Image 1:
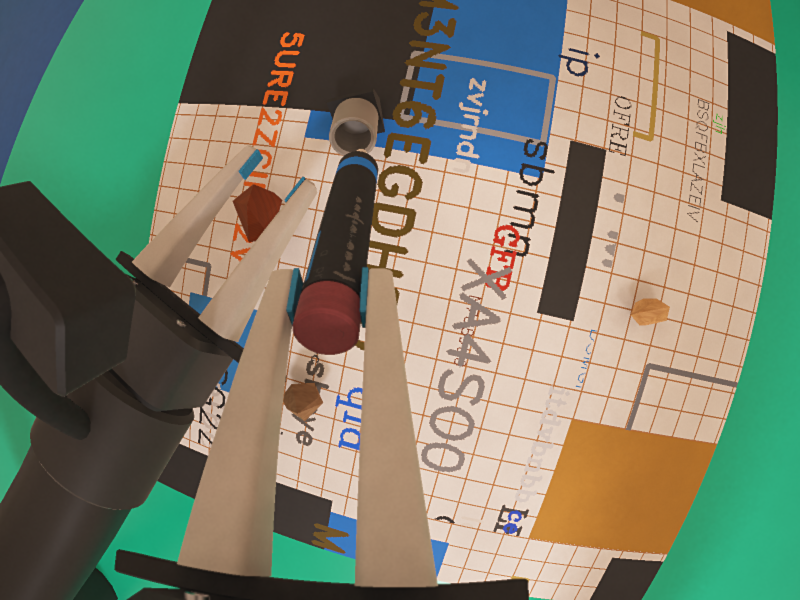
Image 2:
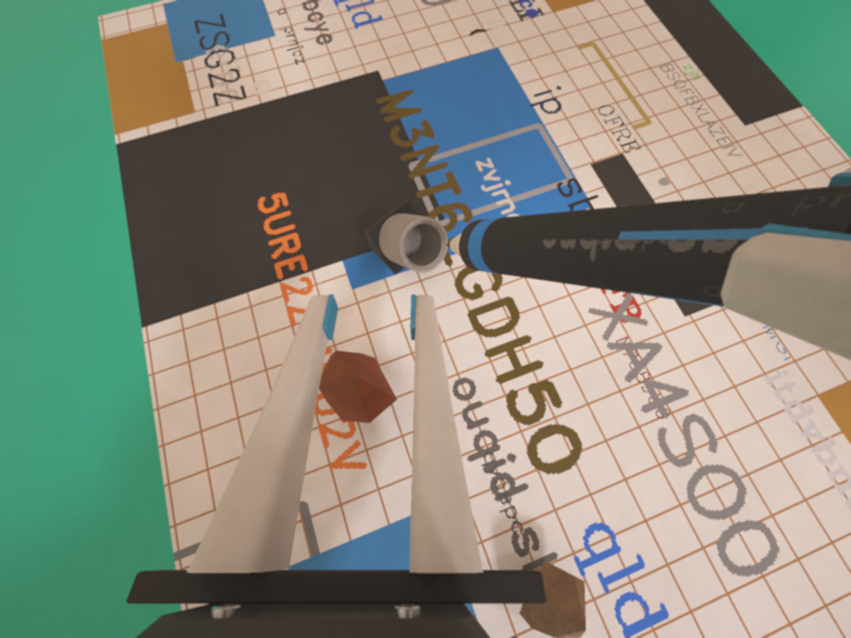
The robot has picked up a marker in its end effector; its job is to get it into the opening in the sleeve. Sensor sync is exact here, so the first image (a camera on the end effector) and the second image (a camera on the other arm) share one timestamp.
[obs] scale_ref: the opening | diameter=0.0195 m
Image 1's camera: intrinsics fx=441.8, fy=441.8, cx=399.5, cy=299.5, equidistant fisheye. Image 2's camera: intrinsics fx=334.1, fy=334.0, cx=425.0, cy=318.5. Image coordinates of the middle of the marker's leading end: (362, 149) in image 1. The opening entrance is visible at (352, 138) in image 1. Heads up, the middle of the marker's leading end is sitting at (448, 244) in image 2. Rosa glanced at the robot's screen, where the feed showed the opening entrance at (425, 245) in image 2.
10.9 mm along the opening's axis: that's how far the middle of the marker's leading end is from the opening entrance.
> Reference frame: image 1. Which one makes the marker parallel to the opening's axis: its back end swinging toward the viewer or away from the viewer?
away
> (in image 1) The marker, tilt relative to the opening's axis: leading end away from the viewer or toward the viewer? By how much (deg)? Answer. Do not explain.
away, 8 deg
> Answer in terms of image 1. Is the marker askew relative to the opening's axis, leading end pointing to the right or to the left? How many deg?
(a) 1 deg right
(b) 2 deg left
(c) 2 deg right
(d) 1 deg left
c
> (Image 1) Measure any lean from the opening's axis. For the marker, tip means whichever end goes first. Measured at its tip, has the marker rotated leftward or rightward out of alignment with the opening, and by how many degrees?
Rightward, 2°
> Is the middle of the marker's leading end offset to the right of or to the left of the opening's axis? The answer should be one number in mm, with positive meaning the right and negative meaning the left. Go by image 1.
+5.9
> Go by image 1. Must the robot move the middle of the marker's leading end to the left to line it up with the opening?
yes
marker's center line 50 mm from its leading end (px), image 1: (352, 195)
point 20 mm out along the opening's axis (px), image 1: (349, 157)
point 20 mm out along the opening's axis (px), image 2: (448, 252)
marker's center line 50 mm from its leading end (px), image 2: (527, 246)
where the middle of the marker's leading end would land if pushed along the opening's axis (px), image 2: (435, 241)
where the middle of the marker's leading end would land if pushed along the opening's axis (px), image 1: (363, 138)
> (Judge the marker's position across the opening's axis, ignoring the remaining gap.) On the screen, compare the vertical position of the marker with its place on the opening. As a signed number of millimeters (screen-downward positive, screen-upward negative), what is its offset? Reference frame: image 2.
-3.1 mm
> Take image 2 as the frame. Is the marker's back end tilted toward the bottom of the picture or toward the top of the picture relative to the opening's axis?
up
